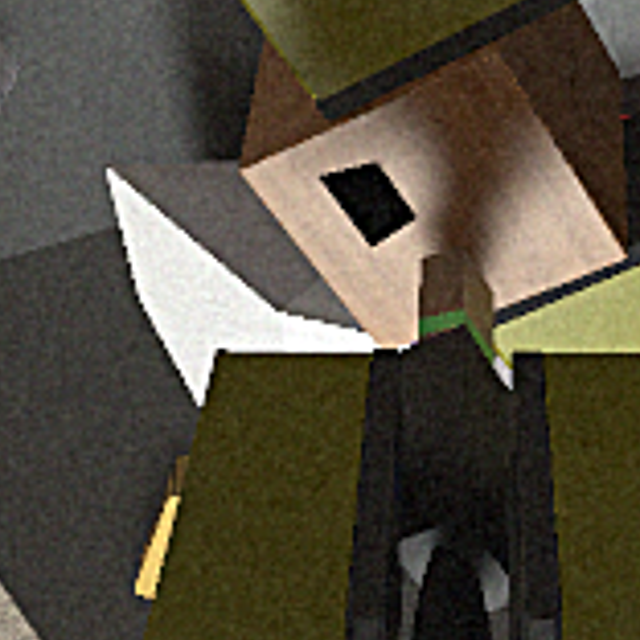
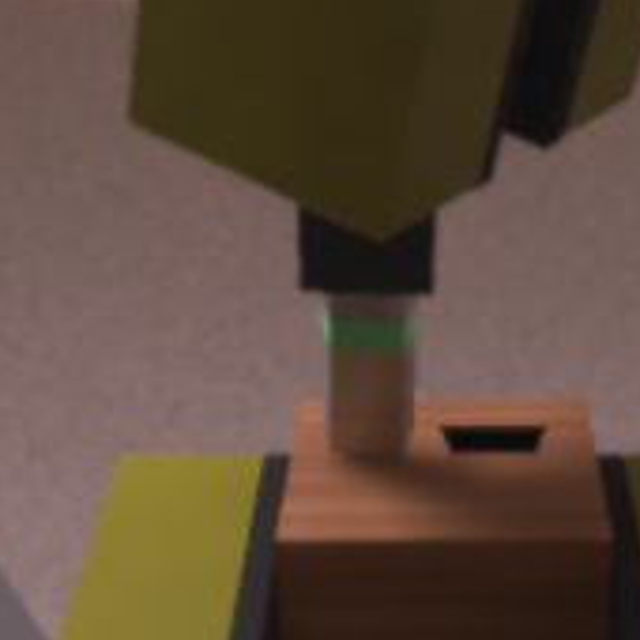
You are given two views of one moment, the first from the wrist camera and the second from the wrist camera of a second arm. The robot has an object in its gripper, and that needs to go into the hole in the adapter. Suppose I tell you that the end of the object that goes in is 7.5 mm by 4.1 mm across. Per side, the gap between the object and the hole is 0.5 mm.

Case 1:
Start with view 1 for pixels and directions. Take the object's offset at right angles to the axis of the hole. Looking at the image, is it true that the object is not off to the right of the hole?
No

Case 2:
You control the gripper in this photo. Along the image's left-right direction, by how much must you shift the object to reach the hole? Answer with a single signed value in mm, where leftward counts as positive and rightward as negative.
+8.6 mm

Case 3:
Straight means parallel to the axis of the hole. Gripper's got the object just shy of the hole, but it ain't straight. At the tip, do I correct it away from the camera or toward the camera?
Toward

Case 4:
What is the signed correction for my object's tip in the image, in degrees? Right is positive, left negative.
2°

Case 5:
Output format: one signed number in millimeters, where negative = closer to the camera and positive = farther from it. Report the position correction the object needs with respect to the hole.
-6.8

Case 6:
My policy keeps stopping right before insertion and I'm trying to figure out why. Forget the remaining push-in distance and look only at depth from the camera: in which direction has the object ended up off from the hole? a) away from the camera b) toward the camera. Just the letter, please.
a
